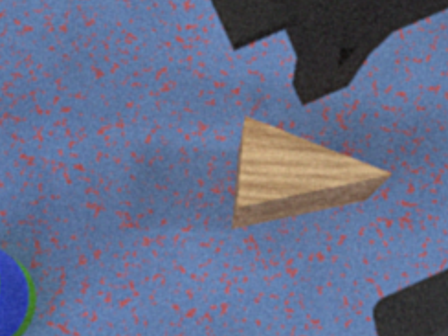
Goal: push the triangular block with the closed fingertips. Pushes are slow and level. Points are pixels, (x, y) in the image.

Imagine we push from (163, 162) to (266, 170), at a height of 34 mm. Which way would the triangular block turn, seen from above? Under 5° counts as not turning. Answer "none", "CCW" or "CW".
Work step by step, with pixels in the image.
In the image, it goes mostly right.
The center of mass is at (284, 180). Projected to the push's height, it's at (288, 172).
The push's line passes through the center of mass.
Pushing right, through the center of mass, slides it with almost no turn.
Answer: none
